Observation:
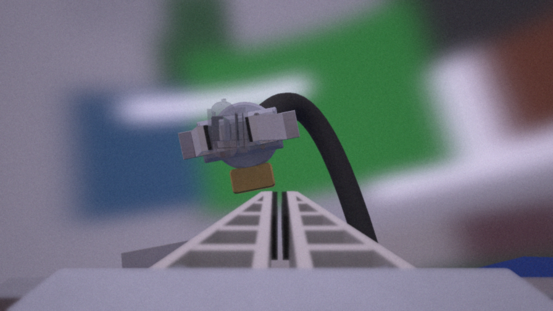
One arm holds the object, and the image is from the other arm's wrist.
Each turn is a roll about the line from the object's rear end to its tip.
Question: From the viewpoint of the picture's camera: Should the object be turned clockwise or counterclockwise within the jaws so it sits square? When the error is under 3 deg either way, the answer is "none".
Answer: counterclockwise
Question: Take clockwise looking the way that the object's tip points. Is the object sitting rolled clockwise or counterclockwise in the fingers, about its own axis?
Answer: counterclockwise
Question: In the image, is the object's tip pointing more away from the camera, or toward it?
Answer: toward
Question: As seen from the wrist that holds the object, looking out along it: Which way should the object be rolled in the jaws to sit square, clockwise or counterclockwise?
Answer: clockwise
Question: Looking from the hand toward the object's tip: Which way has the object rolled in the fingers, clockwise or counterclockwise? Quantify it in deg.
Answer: 8 deg counterclockwise
